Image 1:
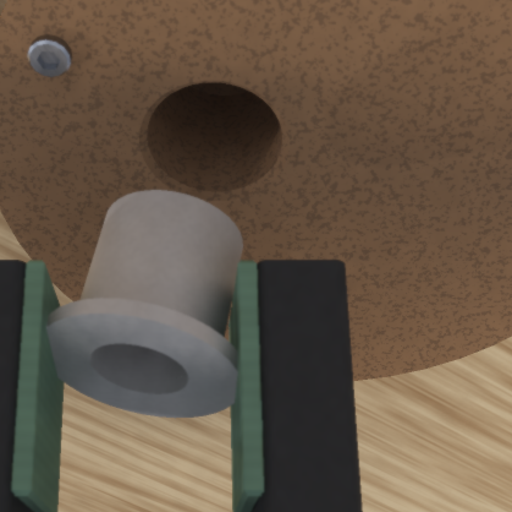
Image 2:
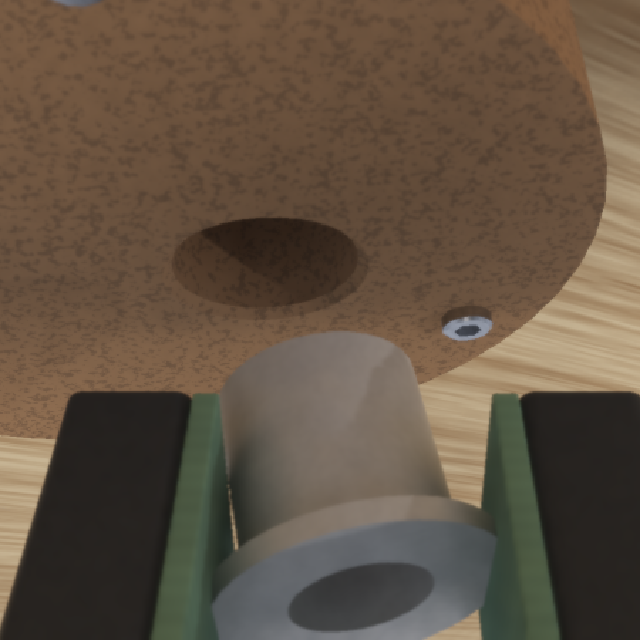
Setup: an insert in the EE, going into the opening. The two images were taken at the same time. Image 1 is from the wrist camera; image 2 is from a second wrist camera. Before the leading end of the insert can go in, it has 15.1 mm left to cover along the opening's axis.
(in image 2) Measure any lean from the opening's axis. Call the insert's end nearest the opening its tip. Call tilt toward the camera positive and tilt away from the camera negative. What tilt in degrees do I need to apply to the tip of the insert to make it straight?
+11°

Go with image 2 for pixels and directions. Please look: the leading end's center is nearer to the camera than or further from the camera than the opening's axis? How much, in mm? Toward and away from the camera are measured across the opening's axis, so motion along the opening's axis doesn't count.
Nearer, 3.6 mm
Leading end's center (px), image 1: (173, 235)
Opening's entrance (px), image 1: (214, 144)
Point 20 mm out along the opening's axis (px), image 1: (204, 243)
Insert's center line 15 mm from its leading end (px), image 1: (148, 333)
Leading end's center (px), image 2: (317, 394)
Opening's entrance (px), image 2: (266, 272)
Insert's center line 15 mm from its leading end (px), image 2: (349, 542)
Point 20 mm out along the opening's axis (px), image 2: (274, 461)
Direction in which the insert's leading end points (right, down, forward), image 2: [-0.20, -0.74, 0.65]
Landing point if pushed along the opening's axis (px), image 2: (307, 252)
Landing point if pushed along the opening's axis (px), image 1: (183, 161)
